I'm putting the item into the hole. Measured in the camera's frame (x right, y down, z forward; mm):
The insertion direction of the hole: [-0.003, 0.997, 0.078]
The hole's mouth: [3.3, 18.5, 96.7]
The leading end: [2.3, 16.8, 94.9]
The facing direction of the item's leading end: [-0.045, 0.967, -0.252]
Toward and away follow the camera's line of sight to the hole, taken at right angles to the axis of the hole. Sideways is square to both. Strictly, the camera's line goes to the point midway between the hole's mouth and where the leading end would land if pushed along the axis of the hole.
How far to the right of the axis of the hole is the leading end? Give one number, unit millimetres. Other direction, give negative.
-1.0

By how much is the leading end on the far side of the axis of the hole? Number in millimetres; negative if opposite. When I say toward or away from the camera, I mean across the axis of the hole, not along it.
-1.7

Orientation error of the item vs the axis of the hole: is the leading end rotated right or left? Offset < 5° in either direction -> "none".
none

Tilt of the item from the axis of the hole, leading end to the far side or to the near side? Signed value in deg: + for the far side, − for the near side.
-19.2
